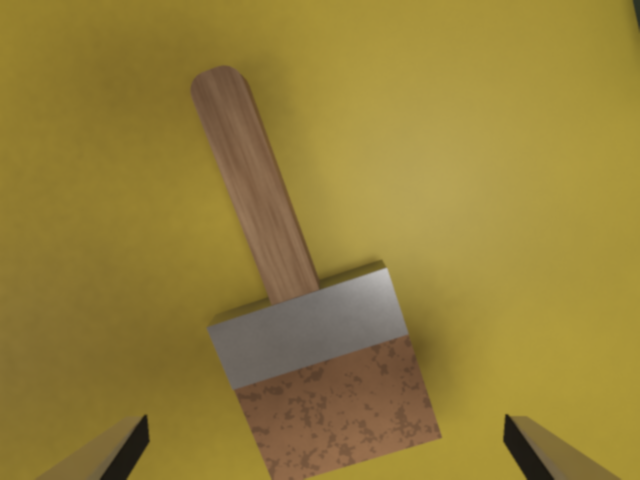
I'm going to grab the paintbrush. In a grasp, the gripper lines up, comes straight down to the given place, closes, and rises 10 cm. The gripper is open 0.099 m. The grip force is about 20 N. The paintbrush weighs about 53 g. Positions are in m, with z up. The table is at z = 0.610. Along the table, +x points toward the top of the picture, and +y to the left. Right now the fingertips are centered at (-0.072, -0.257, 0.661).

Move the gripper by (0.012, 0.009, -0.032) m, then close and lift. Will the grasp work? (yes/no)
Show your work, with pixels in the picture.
Open fingertips: (156, 339) and (441, 338)
Their height above the table: 0.019 m
Way in: clear.
Between the pads: nothing. They close 0.006 m short of it.
Answer: no

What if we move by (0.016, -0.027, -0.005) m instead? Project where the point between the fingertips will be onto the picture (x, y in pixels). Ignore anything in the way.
(422, 365)

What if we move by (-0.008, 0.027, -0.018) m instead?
(240, 415)

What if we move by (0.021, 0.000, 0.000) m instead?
(323, 356)

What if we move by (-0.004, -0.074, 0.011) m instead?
(618, 469)

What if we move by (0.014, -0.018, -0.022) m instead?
(381, 347)
